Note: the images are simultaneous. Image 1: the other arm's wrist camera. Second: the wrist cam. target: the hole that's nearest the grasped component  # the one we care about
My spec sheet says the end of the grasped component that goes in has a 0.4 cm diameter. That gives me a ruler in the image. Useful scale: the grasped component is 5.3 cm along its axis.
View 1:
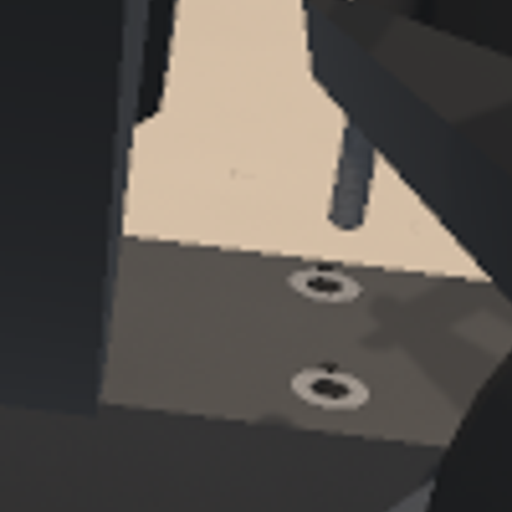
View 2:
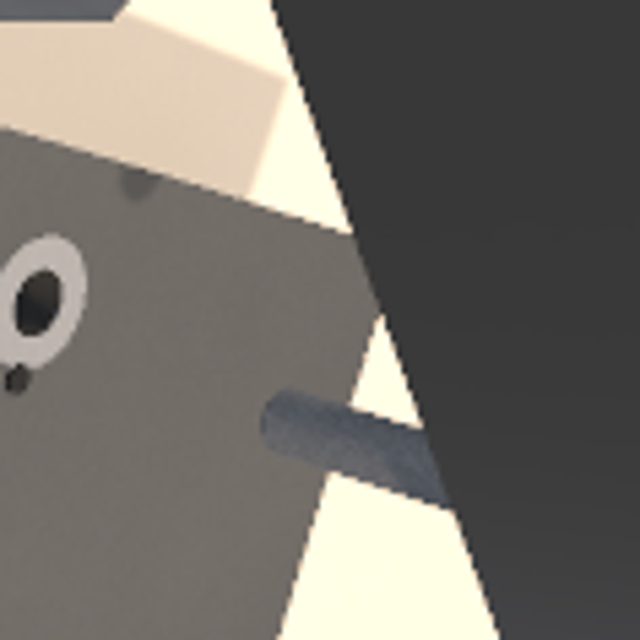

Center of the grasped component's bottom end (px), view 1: (345, 224)
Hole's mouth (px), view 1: (330, 389)
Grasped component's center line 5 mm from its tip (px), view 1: (352, 183)
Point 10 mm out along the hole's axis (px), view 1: (344, 310)
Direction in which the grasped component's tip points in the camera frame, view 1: [-0.09, 0.85, 0.51]
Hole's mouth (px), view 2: (37, 303)
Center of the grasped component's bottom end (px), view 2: (275, 418)
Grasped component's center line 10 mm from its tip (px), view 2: (413, 462)
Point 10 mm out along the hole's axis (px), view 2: (151, 343)
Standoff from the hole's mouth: 19.6 mm
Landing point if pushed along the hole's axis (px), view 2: (43, 333)
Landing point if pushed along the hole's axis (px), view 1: (317, 380)
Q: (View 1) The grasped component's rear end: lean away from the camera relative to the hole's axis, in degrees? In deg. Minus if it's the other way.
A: -2
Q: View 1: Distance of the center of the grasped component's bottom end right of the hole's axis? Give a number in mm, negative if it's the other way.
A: -1.6
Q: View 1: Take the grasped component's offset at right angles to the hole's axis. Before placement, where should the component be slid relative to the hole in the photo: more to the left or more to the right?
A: It should be slid more to the right.
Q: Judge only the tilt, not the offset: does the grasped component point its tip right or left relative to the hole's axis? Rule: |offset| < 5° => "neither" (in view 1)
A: neither
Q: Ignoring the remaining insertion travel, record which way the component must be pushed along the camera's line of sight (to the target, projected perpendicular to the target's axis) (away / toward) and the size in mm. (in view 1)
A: Toward, 1.7 mm
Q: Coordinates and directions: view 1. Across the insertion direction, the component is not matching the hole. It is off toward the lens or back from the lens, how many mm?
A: Back from the lens, 1.7 mm.
